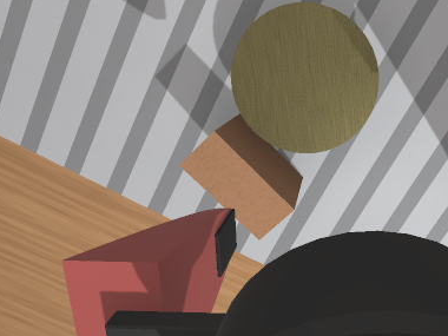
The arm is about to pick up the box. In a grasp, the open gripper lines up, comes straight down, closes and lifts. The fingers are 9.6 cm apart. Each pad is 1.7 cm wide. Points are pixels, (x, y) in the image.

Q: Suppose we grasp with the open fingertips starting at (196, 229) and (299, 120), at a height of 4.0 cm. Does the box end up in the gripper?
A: Yes
